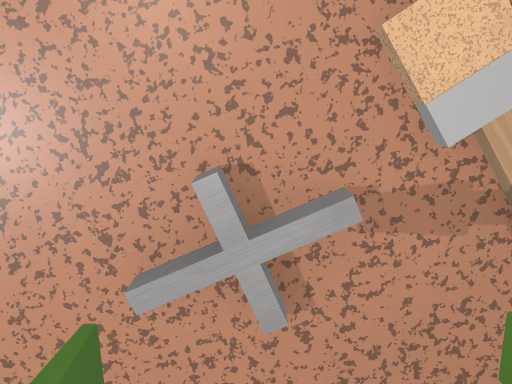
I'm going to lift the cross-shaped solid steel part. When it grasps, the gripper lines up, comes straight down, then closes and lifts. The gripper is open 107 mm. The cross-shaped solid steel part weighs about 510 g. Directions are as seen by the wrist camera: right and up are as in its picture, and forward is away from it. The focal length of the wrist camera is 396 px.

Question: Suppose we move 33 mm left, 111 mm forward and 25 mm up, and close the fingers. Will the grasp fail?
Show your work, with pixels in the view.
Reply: Open fingertips: [121, 226] and [317, 221]
Their height above the table: 8 mm
Way in: a finger hits the cross-shaped solid steel part at [329, 234].
Answer: Yes

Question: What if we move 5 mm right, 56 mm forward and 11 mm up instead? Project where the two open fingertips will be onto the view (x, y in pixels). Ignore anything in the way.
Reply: [168, 273] and [430, 266]

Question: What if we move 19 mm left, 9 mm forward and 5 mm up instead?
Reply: [46, 329] and [416, 318]

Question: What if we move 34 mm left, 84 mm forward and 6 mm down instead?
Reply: [98, 298] and [321, 291]
